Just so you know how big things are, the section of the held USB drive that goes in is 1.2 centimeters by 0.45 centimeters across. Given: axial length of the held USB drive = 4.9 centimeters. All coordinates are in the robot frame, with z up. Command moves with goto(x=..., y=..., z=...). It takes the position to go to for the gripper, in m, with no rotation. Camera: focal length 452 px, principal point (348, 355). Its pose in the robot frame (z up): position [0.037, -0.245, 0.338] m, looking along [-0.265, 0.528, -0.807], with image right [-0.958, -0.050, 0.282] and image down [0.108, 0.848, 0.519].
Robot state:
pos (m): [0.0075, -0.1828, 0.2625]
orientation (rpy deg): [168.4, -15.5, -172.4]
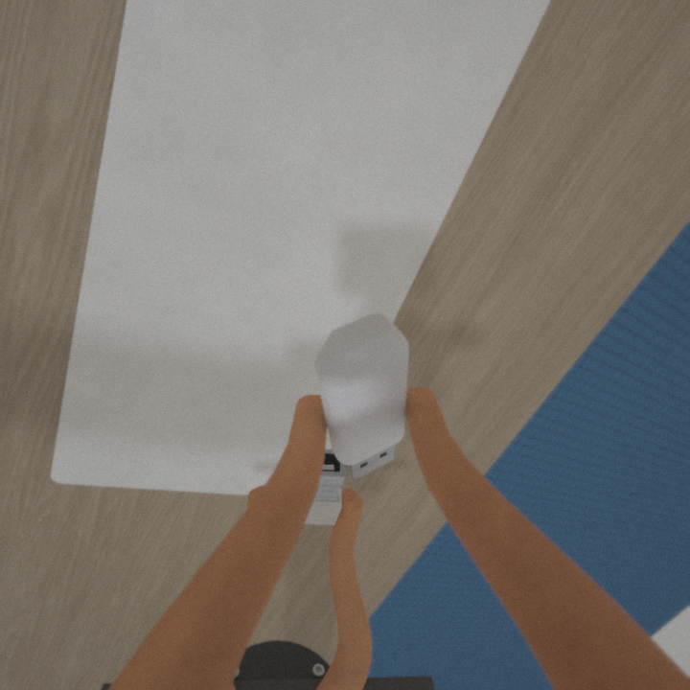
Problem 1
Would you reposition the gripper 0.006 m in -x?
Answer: goto(x=0.0015, y=-0.1828, z=0.2625)
